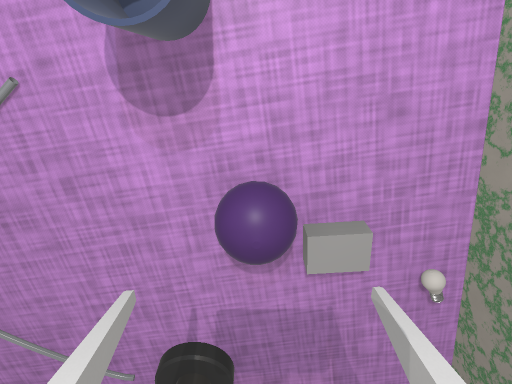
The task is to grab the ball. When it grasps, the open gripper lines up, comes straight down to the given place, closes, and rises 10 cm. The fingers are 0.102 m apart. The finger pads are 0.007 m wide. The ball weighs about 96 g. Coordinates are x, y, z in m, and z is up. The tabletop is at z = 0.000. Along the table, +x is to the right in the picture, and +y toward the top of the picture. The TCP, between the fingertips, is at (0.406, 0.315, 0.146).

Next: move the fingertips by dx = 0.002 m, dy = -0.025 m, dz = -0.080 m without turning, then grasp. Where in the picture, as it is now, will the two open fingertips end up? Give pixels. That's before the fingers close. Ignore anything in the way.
(184, 243) and (328, 241)

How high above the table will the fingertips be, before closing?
0.066 m

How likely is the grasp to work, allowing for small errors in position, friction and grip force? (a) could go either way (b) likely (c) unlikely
c
